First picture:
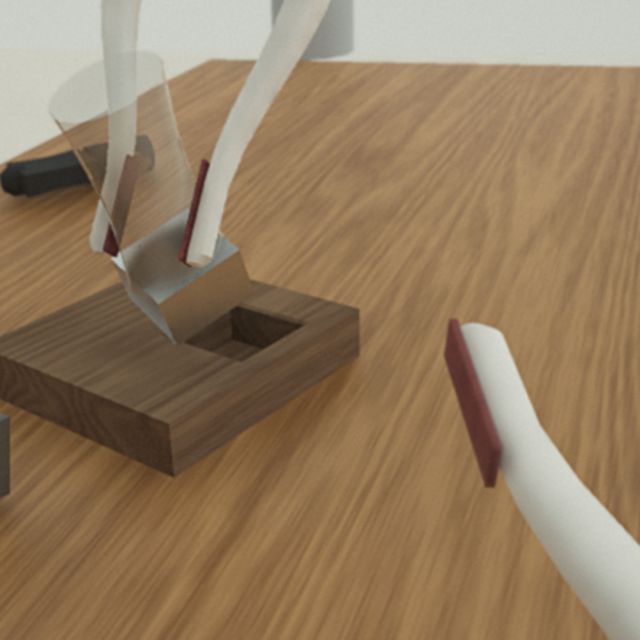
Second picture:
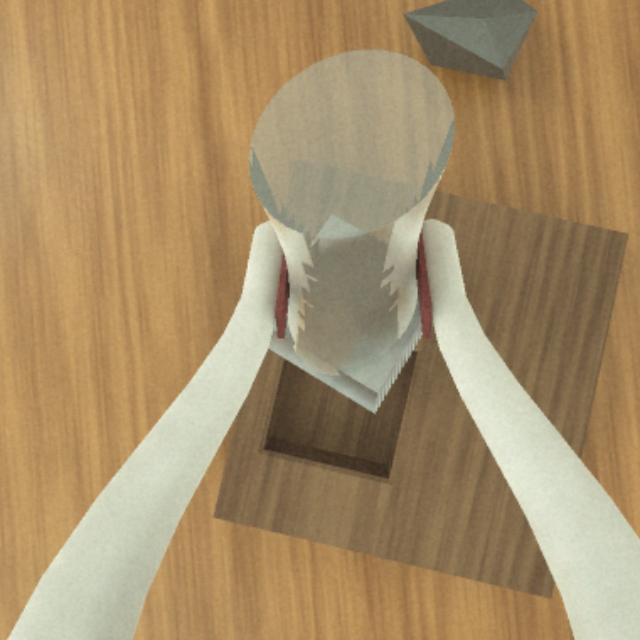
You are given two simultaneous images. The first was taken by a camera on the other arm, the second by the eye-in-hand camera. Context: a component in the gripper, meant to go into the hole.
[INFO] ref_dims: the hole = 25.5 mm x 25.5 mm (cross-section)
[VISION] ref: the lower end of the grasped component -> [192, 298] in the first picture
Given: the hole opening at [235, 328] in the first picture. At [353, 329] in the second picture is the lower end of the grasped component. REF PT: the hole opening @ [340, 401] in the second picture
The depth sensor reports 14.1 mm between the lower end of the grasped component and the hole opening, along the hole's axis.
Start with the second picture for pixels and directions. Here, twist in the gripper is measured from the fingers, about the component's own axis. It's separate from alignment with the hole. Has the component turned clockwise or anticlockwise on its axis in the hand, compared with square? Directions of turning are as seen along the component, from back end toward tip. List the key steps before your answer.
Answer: Across its tip, its midline runs from [303, 299] to [404, 359]
Square in the fingers, that would run from [293, 329] to [412, 329]
So it's rolled about 32° clockwise
Answer: clockwise
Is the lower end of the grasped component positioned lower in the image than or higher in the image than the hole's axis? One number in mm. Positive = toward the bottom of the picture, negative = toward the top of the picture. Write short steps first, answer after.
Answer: Tip at [353, 329], hole at [340, 401]
Gap along the axis ≈ 14.1 mm
Pushed straight in, it lands at [355, 323]
Its miss has a component of 77.3 px toward the top of the picture
Scale that way ≈ 5.11 px/mm
Offset = 77.3 / 5.11 = 15.1 mm
Answer: -15.1
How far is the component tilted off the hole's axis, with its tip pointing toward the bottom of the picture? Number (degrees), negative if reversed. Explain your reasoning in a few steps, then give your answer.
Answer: Tip at [353, 329]
50 mm back along its center line: [353, 187]
If it were straight, that would be at [342, 361]
The difference has a component of 173.7 px toward the top of the picture
At about 8.72 px/mm, that's 173.7 / 8.72 = 19.9 mm
Its back end leans asin(19.9 / 50) = 23° that way, so its tip points toward the bottom of the picture
Answer: 23
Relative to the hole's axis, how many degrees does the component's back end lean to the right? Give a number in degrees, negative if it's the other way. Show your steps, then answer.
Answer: Tip at [353, 329]
50 mm back along its center line: [353, 187]
If it were straight, that would be at [342, 361]
The difference has a component of 9.1 px to the right
At about 8.7 px/mm, that's 9.1 / 8.7 = 1.0 mm
Its back end leans asin(1.0 / 50) = 1° that way, so its tip points to the left
Answer: 1
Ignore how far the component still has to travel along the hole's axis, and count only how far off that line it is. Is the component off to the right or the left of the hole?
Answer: It's off to the right.
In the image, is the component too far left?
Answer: No
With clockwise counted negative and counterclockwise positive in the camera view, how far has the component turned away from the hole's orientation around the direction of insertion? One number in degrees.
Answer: -19°
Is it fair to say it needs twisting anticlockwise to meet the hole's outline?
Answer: Yes
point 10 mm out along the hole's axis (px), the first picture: [232, 292]
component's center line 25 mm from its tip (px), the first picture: [160, 220]
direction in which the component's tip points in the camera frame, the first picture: [0.26, 0.66, 0.70]
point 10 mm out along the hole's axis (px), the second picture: [338, 410]
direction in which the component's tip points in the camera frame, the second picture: [0.00, 0.44, 0.90]
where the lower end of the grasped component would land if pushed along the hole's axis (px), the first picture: [196, 351]
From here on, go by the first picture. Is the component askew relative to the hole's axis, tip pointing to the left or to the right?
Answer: right
